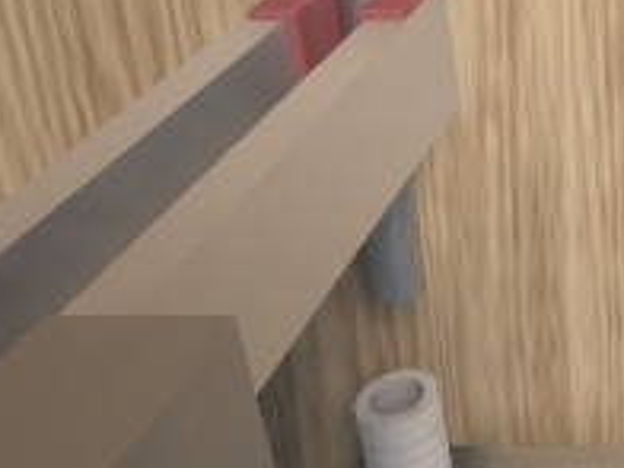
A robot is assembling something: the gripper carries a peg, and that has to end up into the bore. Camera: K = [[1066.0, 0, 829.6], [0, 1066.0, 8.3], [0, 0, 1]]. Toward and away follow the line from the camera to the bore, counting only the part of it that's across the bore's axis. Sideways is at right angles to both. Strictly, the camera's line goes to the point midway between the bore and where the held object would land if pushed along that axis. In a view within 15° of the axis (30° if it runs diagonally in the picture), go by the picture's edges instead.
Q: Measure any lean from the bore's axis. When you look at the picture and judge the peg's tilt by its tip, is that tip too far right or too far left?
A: The tip is too far left.
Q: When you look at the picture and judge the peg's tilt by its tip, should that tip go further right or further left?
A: The tip should go further right.
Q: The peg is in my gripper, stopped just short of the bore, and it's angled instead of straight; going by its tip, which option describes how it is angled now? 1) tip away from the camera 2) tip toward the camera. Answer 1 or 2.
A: 2
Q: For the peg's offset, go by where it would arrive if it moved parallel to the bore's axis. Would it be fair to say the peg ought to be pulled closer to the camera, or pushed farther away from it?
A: pulled
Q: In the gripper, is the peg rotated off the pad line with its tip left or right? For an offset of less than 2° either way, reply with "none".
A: none
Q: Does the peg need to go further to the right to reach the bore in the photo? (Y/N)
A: N
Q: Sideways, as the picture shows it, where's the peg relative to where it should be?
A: Too far right
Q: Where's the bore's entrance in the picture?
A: (396, 396)
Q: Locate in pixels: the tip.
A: (399, 290)
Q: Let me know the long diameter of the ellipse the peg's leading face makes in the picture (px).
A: 55 px
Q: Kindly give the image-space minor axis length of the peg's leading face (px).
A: 24 px
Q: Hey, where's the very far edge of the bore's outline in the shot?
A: (393, 380)
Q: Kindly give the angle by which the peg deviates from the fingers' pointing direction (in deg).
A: 97°
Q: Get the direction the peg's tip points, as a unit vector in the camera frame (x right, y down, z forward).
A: [0.00, 0.97, 0.26]
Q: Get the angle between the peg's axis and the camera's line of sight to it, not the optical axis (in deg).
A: 62°
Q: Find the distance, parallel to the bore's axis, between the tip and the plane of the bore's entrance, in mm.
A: 19.7 mm
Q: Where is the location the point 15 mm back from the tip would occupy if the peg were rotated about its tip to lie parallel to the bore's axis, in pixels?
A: (385, 217)
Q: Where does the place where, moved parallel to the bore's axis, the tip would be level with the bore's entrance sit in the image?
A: (416, 380)
